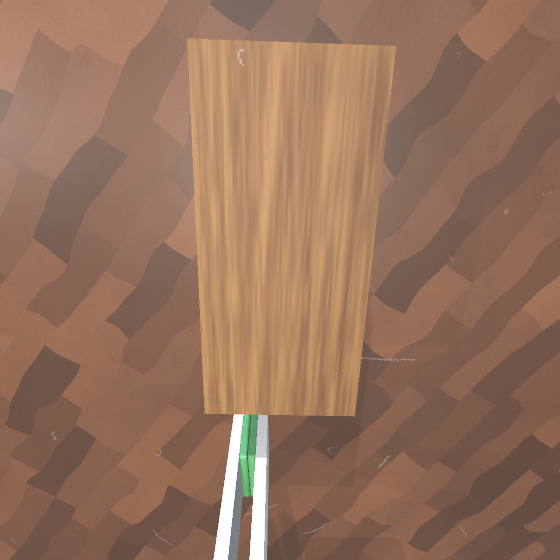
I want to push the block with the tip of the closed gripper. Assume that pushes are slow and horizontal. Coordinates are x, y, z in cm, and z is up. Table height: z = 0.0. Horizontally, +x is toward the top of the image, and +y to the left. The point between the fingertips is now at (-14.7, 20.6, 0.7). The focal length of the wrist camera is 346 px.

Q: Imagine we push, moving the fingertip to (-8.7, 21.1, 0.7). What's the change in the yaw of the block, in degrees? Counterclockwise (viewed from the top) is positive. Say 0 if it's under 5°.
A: -16

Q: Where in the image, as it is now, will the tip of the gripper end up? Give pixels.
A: (229, 266)

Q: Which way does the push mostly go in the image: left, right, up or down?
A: up

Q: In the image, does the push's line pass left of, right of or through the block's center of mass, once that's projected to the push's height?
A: Left of it
